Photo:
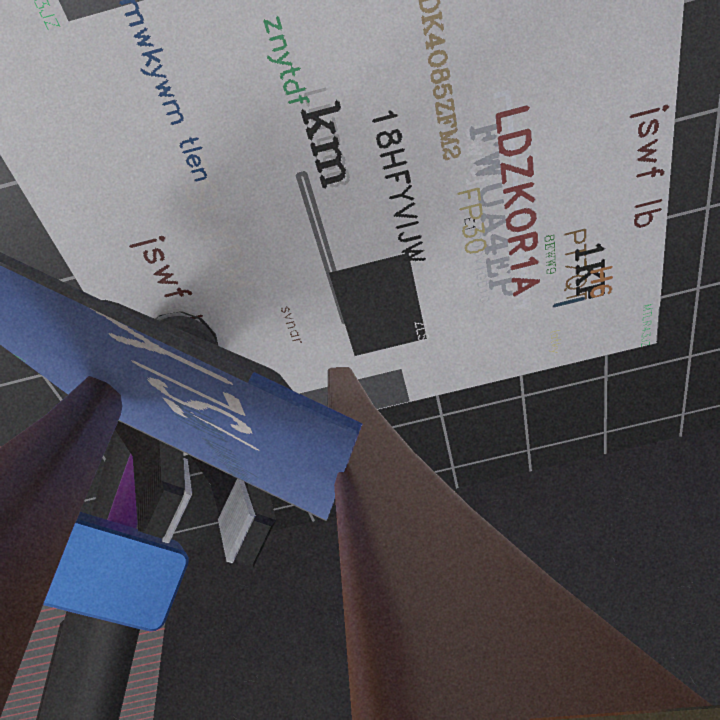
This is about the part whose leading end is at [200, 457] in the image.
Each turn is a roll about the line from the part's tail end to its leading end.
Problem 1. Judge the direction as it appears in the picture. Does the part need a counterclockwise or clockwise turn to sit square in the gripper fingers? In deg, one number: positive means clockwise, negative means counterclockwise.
-28

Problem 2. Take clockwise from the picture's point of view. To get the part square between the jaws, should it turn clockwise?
no
